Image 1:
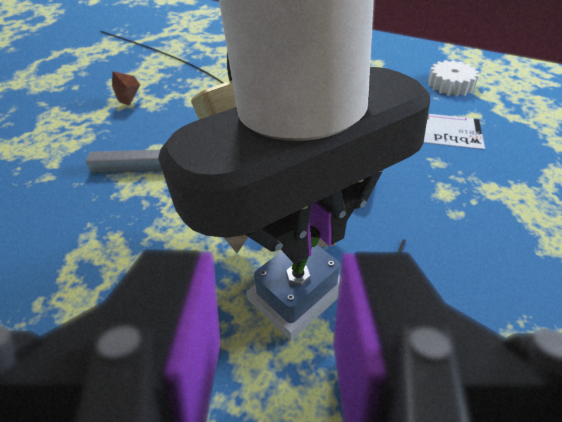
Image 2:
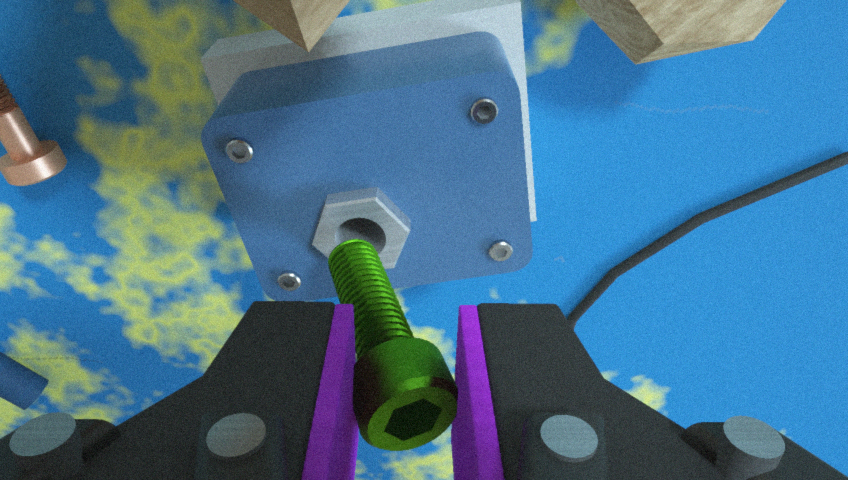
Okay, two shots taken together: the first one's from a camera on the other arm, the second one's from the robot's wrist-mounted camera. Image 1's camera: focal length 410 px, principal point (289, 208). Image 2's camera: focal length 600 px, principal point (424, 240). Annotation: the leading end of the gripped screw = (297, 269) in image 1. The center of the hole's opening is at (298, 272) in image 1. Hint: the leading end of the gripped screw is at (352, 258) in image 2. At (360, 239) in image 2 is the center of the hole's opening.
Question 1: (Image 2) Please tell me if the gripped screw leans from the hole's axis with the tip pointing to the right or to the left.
Left

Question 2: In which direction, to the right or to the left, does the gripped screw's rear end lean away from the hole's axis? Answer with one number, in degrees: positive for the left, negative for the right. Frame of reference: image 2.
-17

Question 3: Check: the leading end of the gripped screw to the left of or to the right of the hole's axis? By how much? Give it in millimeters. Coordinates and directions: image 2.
Left, 0.9 mm

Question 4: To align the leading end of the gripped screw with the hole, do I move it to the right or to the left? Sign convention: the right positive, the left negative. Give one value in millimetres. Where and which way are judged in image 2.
0.9
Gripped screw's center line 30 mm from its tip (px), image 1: (310, 233)
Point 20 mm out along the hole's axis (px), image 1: (298, 253)
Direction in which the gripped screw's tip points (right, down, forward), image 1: [-0.24, 0.79, 0.57]
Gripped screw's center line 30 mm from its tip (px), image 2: (408, 406)
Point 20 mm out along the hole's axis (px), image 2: (349, 323)
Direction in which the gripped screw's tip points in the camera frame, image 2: [-0.31, -0.56, 0.77]
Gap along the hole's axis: 4.8 mm
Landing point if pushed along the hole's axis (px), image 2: (354, 240)
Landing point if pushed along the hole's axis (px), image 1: (297, 273)

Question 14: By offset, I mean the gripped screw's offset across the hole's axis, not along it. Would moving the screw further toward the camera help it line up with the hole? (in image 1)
No

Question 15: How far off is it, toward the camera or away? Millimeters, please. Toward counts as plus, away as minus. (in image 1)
+0.8 mm
